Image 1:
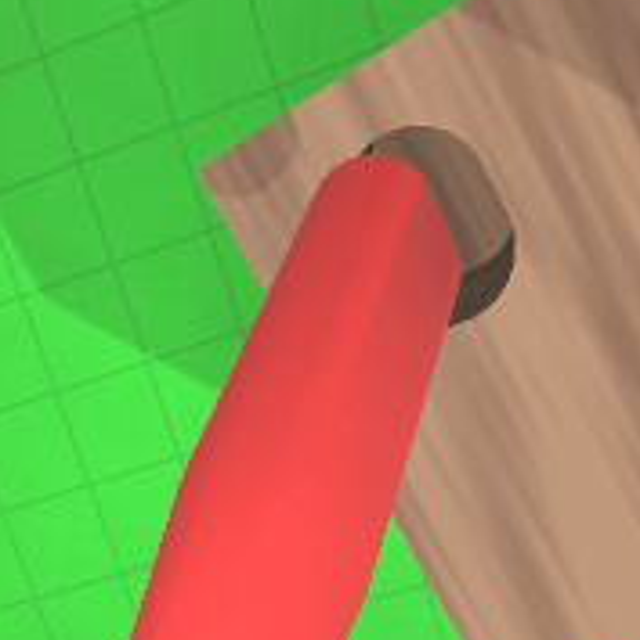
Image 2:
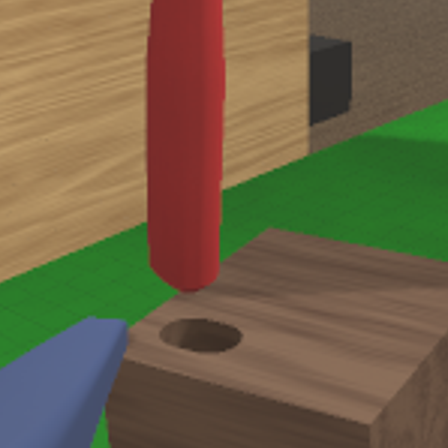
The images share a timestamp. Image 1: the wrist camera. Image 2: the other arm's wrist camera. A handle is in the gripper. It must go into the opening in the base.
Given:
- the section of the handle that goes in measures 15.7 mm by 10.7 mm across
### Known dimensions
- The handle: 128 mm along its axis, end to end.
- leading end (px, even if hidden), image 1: (393, 223)
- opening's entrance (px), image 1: (427, 228)
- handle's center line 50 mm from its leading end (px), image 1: (275, 536)
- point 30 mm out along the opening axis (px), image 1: (409, 275)
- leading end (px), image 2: (183, 279)
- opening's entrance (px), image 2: (200, 335)
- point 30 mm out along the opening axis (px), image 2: (193, 205)
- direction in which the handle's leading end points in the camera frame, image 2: [-0.09, 0.77, 0.63]
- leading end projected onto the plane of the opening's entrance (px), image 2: (186, 334)
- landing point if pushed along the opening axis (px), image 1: (402, 207)
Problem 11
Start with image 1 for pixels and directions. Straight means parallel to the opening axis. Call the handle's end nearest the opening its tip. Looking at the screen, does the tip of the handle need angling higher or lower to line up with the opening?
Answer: Lower
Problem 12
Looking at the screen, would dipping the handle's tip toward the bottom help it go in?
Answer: Yes
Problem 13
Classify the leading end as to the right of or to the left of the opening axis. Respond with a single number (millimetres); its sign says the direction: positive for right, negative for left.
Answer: -2
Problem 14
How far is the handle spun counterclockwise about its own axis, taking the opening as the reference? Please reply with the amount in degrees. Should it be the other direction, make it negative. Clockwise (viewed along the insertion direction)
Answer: -7
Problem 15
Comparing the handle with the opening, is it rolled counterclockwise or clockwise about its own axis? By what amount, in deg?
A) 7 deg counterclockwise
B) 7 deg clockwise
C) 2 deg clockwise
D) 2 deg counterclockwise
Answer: B
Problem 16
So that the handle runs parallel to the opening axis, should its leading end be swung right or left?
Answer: left
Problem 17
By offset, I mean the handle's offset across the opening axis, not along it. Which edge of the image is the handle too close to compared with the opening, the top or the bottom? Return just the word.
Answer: top
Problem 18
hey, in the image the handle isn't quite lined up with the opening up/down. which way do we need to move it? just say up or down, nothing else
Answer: down
